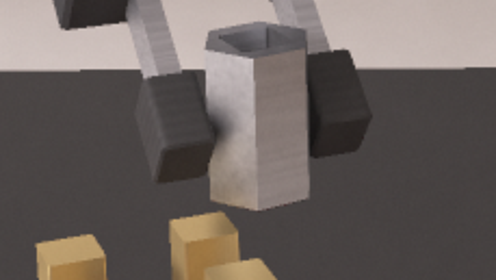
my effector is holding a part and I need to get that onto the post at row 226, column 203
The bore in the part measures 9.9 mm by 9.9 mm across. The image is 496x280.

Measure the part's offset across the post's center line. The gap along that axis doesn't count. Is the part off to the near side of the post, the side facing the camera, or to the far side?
far

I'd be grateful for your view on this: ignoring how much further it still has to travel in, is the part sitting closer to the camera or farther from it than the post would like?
farther

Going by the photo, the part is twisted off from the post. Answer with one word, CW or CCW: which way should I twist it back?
CW

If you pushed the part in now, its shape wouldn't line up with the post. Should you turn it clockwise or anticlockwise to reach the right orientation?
Turn it clockwise.

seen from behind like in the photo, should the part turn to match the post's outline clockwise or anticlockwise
clockwise

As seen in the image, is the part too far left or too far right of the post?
Too far right
